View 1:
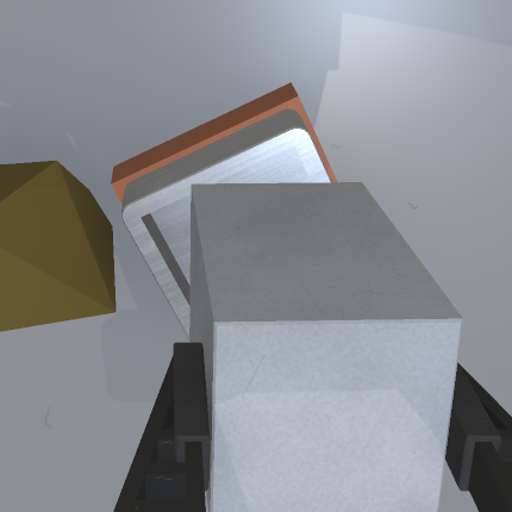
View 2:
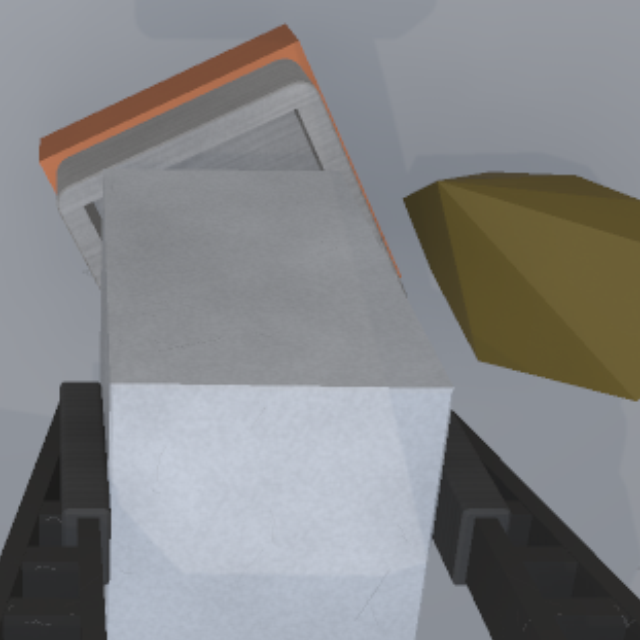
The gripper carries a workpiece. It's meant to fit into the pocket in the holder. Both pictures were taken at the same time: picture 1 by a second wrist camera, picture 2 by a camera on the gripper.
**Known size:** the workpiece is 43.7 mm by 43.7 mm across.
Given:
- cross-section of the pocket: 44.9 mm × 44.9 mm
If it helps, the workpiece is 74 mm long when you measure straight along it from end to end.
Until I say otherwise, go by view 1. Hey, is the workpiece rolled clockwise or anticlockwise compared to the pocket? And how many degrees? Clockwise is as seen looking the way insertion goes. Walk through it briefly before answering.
Across its tip, its midline runs from (191, 261) to (353, 259)
Matched to the pocket, that would run from (199, 294) to (347, 226)
So it's rolled about 26° clockwise
=> 26° clockwise
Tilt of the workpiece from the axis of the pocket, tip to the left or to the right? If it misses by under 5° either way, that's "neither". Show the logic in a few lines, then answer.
Tip at (272, 260)
50 mm back along its center line: (307, 359)
If it were straight, that would be at (301, 365)
The difference has a component of 7.5 px to the right
At about 4.8 px/mm, that's 7.5 / 4.8 = 1.6 mm
Its back end leans asin(1.6 / 50) = 2° that way, so its tip points to the left
=> neither
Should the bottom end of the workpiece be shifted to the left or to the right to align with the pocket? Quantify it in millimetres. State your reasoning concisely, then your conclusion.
Tip at (272, 260), pocket at (251, 251)
Gap along the axis ≈ 7.7 mm
Pushed straight in, it lands at (269, 248)
Its miss has a component of 18.2 px to the right
Scale that way ≈ 3.69 px/mm
Offset = 18.2 / 3.69 = 4.9 mm
=> 4.9 mm left
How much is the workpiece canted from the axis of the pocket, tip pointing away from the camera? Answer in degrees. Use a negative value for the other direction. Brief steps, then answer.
If it were straight, the workpiece would be seen about 27° from end-on
It's seen about 26° from end-on
Its back end leans 27 - 26 = 1° nearer to the camera, so its tip points further from the camera
=> 1
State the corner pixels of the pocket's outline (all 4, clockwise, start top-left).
(140, 217), (294, 146), (359, 284), (212, 347)
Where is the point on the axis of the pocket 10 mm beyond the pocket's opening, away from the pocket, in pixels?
(255, 267)
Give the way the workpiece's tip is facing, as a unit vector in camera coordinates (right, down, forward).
[-0.03, -0.33, 0.94]
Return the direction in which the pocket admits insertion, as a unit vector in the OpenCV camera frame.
[0.00, -0.36, 0.93]
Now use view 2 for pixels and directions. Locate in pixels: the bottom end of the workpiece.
(215, 274)
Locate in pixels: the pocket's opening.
(234, 253)
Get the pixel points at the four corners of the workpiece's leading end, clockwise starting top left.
(105, 170), (336, 172), (317, 372), (101, 369)
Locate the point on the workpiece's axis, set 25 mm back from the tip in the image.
(229, 340)
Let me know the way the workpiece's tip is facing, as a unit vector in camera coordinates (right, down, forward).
[0.03, -0.38, 0.93]
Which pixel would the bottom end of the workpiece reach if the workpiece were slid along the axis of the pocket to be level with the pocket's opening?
(210, 257)
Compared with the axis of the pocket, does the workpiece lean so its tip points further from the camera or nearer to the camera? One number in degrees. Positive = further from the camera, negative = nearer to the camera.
-1
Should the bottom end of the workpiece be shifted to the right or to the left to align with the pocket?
right
